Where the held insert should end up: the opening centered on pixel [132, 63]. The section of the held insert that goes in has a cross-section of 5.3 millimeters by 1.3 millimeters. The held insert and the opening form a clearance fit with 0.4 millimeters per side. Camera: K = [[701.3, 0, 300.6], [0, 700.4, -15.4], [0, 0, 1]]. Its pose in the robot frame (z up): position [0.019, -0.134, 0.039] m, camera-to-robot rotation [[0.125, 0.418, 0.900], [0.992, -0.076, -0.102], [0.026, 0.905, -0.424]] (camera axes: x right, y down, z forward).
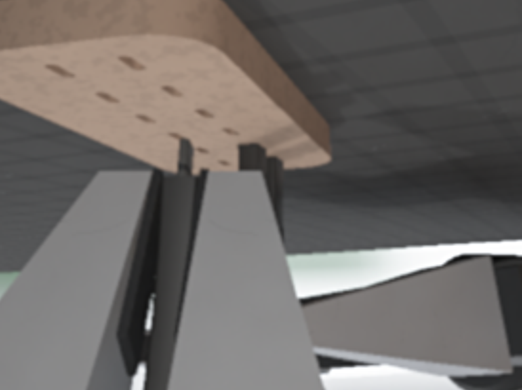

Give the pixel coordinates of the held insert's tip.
x=187, y=143
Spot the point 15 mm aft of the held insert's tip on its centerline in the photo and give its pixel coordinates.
x=176, y=273
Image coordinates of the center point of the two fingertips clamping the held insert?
x=184, y=187
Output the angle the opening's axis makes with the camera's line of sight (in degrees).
71°
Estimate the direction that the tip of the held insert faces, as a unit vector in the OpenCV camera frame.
[0.00, -0.88, 0.48]
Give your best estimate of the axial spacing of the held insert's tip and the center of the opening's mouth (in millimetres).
12.4 mm
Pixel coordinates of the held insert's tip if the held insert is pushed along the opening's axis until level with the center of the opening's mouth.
x=191, y=49
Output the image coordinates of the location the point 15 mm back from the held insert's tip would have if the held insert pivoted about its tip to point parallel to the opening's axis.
x=181, y=274
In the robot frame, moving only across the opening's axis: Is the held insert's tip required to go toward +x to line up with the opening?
Yes
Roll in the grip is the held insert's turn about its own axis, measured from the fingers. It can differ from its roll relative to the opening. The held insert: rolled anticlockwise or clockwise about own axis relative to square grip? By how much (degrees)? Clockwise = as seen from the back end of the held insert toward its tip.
0°
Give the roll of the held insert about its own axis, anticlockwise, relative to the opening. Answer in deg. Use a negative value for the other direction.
-13
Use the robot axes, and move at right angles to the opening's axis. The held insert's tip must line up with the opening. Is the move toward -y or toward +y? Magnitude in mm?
-y, 9.3 mm
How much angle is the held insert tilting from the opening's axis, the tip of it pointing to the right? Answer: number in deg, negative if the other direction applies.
2
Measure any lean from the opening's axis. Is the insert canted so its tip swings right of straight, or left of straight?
Right
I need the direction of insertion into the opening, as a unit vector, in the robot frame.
[0.00, 0.00, -1.00]
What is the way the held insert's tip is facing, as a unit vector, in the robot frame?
[0.06, 0.02, -1.00]
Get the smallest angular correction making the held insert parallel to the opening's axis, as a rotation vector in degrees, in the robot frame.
[-1, 3, 0]
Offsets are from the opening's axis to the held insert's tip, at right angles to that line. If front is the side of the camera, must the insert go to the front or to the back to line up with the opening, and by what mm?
To the back, 6.5 mm.
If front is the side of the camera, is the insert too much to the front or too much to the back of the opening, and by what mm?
Too much to the front, 6.5 mm.
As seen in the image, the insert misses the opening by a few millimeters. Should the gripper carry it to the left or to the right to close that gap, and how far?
To the left, 7.6 mm
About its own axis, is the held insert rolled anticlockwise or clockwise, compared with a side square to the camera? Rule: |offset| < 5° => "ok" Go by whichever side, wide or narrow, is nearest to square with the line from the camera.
Anticlockwise
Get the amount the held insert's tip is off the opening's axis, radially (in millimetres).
10.1 mm
